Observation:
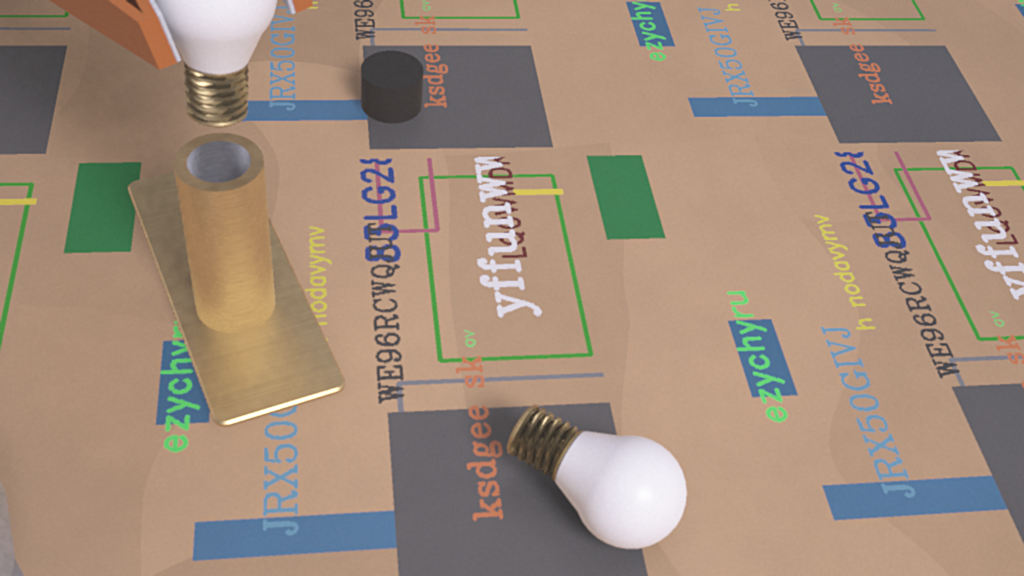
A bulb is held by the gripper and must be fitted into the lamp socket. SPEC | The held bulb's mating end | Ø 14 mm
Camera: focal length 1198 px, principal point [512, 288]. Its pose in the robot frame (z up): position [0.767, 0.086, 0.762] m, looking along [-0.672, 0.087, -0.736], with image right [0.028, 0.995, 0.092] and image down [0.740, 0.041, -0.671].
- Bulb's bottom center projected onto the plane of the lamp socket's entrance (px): [222, 160]
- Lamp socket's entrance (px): [219, 161]
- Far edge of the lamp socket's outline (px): [216, 141]
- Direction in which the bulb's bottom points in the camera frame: [-0.14, 0.76, 0.63]
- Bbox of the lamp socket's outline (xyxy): [187, 141, 250, 182]
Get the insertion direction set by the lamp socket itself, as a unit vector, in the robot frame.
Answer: [0.00, 0.00, -1.00]
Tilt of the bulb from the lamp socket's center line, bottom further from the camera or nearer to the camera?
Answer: Nearer
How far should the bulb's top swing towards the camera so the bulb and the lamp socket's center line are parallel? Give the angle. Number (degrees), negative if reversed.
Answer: 7
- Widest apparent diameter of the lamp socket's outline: 64 px
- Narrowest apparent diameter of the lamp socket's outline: 41 px
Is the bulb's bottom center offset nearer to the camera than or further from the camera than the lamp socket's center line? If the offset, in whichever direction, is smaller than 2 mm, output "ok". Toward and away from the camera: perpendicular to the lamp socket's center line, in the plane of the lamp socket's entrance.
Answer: ok
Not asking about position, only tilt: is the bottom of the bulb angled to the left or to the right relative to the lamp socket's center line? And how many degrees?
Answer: Left, 5°
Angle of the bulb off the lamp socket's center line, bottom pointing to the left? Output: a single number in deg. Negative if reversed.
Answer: 5
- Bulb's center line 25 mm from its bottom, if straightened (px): [206, 19]
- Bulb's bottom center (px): [217, 112]
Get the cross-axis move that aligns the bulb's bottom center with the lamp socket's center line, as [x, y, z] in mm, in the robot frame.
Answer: [0.4, -0.8, 0.0]
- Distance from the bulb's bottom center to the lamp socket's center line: 0.9 mm
